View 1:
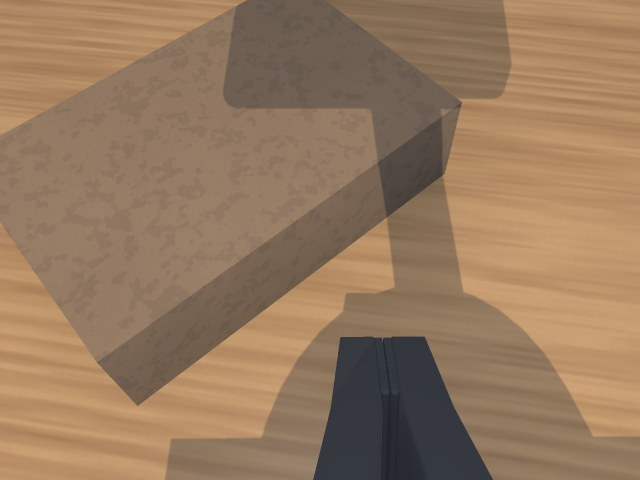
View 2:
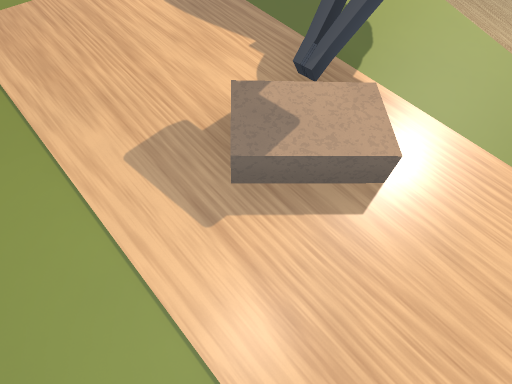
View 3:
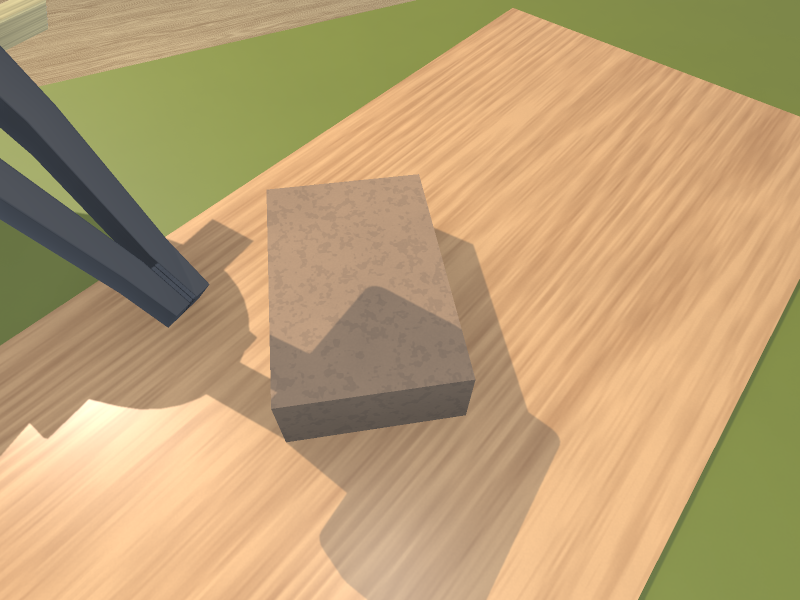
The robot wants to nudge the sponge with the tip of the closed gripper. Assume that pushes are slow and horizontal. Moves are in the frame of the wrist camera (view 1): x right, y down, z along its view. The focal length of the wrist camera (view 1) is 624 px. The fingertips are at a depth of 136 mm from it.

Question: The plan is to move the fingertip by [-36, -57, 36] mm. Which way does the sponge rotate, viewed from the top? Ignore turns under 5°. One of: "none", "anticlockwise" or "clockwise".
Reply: anticlockwise
